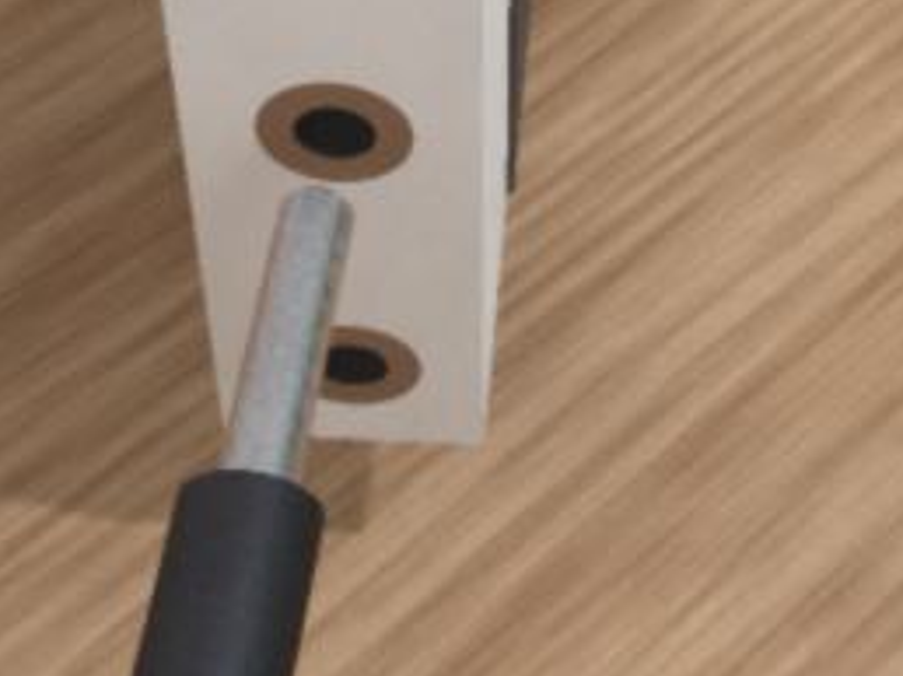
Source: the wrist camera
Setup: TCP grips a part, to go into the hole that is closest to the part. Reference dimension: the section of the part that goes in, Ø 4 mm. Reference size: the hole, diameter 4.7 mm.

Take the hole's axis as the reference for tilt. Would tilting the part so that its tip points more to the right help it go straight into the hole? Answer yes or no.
no
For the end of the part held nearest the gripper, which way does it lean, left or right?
left
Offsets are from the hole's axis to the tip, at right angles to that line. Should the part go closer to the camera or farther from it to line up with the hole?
Farther
